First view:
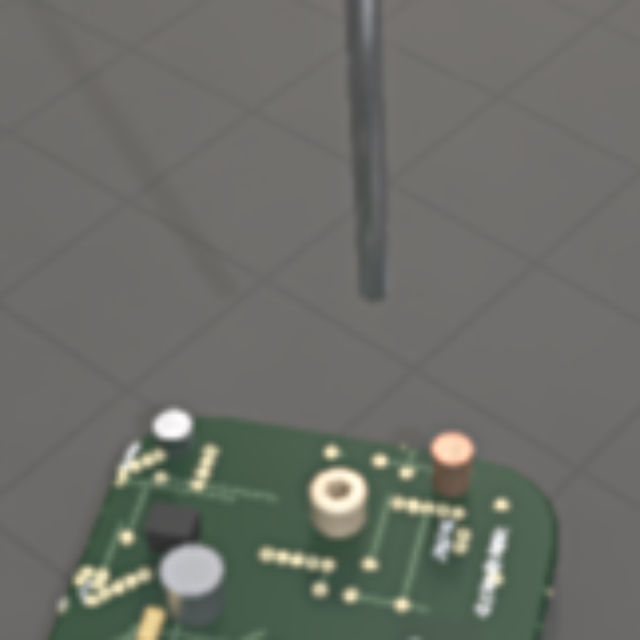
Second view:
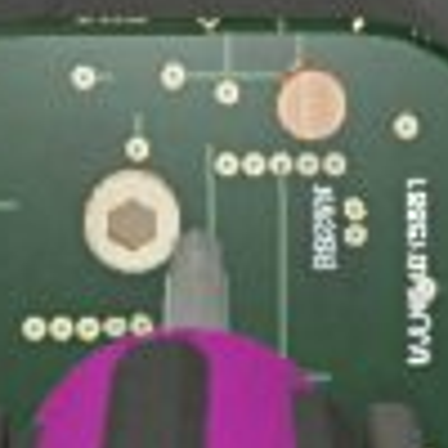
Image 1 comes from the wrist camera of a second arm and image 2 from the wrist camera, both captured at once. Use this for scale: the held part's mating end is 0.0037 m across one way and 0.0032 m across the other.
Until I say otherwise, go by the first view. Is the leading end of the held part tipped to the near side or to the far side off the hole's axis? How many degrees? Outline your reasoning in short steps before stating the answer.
Leading end at [374, 293]
30 mm back along its center line: [366, 91]
If it were straight, that would be at [370, 87]
The difference has a component of 4.1 px to the near side
At about 5.86 px/mm, that's 4.1 / 5.86 = 0.7 mm
Its rear end leans asin(0.7 / 30) = 1° that way, so its leading end points to the far side
So: Far side, 1 degree
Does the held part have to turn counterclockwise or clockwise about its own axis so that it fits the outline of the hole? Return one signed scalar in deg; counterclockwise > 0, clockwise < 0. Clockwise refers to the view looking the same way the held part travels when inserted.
0
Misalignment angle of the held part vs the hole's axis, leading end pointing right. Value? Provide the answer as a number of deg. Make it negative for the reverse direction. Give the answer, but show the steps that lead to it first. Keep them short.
Leading end at [374, 293]
30 mm back along its center line: [366, 91]
If it were straight, that would be at [370, 87]
The difference has a component of 4.7 px left
At about 9.69 px/mm, that's 4.7 / 9.69 = 0.5 mm
Its rear end leans asin(0.5 / 30) = 1° that way, so its leading end points right
So: 1
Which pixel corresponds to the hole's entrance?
[338, 489]
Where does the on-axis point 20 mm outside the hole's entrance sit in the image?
[334, 384]
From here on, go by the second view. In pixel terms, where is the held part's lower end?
[197, 255]
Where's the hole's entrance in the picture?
[132, 225]
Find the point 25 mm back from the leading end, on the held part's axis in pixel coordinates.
[194, 316]
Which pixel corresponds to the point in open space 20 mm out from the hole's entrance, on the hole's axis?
[128, 256]
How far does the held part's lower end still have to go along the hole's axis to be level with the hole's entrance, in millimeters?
34.7 mm
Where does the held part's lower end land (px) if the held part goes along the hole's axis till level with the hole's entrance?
[195, 200]
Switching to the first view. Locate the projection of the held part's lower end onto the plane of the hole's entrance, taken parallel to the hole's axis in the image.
[376, 485]
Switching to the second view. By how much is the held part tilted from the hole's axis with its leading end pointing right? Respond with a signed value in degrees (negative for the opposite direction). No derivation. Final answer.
1
